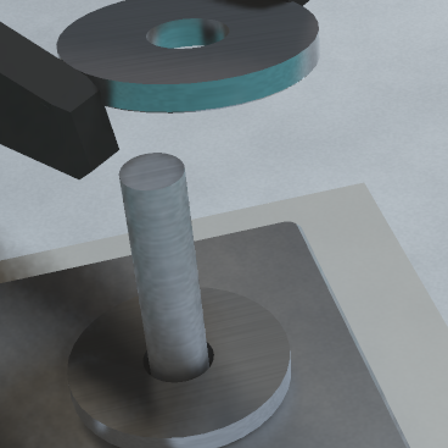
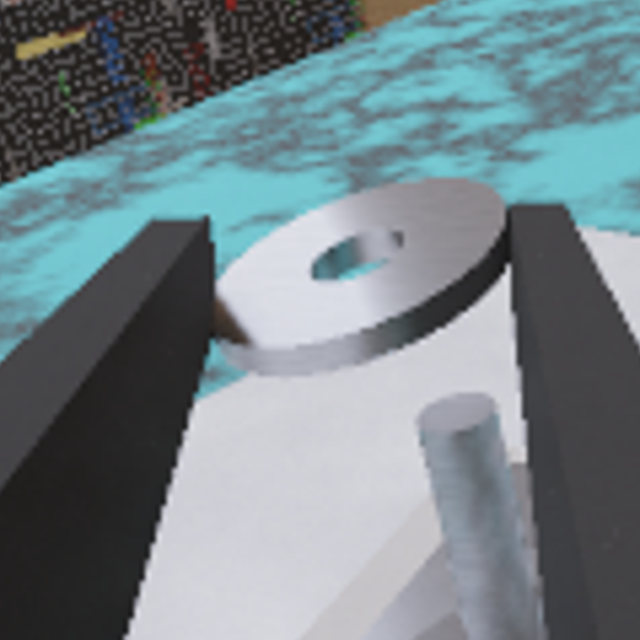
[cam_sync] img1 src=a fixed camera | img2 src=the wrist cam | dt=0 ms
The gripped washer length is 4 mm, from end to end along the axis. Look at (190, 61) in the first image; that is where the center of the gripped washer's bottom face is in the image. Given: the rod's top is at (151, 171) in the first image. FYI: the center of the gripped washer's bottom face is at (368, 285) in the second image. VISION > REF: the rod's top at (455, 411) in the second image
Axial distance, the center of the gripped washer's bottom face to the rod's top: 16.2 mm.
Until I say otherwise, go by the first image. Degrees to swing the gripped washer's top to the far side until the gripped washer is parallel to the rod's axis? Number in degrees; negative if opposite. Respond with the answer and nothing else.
-8.5

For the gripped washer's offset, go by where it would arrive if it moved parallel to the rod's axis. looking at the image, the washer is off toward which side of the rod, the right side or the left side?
the right side

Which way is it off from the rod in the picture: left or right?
Right

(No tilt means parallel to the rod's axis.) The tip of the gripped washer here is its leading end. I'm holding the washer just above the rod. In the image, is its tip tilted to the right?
No

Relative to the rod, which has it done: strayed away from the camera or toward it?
away

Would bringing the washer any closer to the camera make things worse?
No

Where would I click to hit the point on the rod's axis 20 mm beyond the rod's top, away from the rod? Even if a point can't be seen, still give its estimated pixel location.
(134, 49)

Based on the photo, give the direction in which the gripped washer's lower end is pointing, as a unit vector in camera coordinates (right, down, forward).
[0.06, 0.86, 0.51]

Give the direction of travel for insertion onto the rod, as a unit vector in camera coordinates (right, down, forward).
[0.07, 0.77, 0.63]

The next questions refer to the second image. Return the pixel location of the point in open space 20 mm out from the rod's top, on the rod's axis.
(419, 252)

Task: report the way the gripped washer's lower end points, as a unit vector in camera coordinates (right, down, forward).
[0.28, 0.89, 0.35]

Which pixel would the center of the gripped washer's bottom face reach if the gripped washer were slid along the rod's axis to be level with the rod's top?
(398, 411)

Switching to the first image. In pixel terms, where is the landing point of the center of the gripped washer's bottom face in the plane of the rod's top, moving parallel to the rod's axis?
(201, 158)

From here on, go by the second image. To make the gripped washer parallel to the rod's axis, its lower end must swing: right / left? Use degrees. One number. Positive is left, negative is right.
7.1

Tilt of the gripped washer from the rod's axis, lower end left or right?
right

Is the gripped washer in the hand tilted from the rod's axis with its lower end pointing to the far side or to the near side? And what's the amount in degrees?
far side, 5.0 degrees
